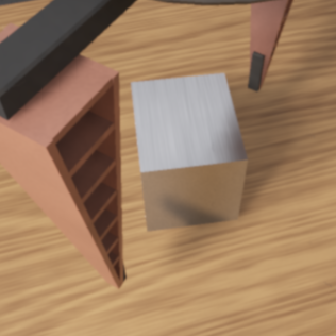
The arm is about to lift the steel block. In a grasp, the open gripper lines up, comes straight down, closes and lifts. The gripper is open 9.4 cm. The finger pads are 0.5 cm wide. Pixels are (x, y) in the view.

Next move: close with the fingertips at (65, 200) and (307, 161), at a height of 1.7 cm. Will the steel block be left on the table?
No.
